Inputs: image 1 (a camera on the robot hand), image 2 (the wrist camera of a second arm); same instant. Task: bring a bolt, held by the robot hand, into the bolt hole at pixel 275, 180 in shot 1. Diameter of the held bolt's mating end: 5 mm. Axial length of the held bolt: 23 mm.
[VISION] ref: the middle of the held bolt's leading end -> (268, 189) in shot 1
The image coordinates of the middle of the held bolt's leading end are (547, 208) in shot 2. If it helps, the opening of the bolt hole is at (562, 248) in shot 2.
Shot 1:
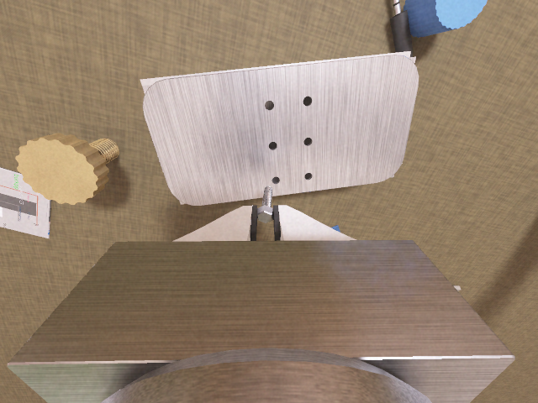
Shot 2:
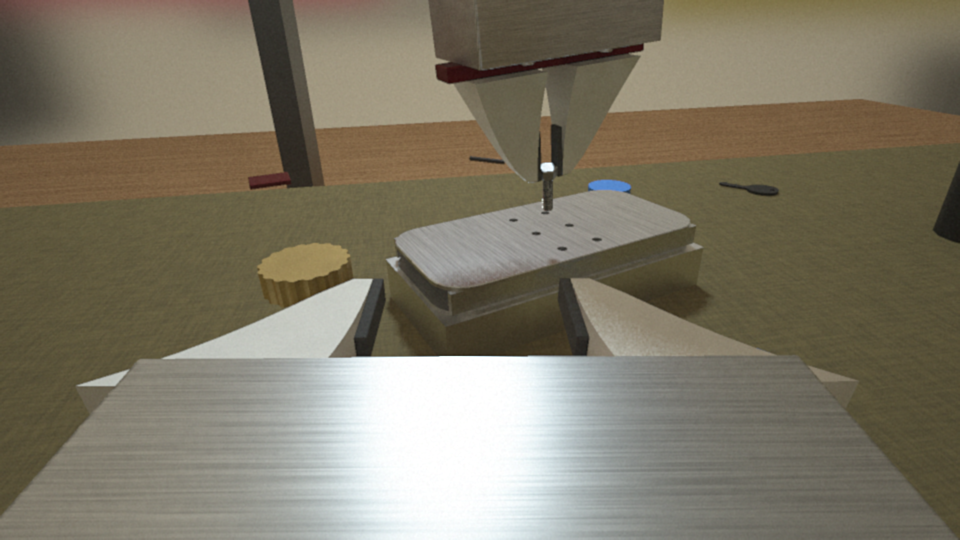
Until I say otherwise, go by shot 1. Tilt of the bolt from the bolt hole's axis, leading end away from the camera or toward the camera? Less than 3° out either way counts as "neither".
toward
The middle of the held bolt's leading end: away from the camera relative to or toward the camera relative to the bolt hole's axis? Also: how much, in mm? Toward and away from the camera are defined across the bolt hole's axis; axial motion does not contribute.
toward, 5.3 mm
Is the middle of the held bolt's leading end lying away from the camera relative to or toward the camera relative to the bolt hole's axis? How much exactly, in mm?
toward, 5.3 mm
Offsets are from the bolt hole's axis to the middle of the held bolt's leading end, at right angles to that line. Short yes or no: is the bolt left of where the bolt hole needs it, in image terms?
Yes
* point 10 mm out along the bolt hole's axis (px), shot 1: (277, 186)
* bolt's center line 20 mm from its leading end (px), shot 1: (265, 213)
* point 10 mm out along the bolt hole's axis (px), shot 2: (563, 230)
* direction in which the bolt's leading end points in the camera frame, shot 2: [0.10, 0.73, 0.68]
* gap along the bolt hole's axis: 21.1 mm
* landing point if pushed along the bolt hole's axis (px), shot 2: (546, 248)
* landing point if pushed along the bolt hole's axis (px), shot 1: (265, 175)
